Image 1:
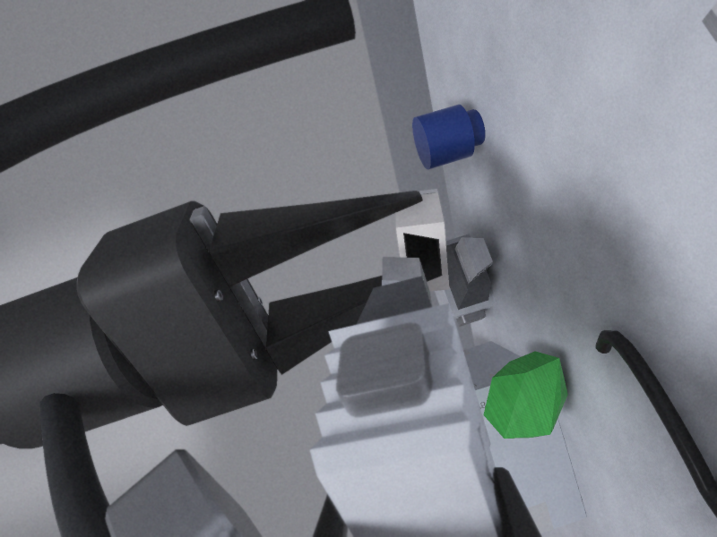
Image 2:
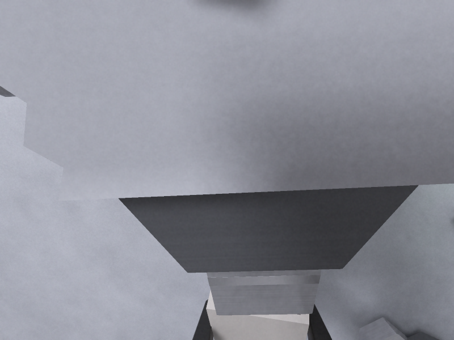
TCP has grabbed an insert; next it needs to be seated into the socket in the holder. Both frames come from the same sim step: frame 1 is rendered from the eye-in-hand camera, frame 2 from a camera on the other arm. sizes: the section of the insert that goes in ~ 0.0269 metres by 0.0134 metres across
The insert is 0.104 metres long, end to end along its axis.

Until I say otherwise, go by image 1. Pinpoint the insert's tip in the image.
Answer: [408, 278]

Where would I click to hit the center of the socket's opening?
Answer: [423, 259]

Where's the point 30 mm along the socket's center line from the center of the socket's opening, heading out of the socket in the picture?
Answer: [428, 303]

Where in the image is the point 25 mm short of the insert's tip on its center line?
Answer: [410, 317]

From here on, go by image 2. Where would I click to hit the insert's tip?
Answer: [262, 293]

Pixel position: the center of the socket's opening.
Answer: [259, 288]

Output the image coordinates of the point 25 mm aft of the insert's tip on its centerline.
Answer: [261, 244]

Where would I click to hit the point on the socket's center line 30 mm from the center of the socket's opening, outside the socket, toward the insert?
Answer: [258, 233]

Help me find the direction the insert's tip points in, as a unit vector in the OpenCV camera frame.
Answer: [0.09, 0.75, 0.66]

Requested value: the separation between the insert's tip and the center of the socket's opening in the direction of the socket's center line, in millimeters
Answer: 10.2

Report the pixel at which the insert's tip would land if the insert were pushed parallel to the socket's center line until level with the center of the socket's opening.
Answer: [262, 308]

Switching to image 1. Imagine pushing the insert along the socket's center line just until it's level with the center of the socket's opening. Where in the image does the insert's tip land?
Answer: [407, 265]

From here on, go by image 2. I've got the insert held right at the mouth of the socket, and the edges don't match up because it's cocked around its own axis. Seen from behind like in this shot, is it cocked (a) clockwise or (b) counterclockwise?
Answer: b

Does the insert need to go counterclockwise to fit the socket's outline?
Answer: No

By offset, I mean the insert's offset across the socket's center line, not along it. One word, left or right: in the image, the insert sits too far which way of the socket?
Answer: right

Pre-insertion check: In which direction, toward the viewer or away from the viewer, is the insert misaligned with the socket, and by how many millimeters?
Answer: Toward the viewer, 7.0 mm
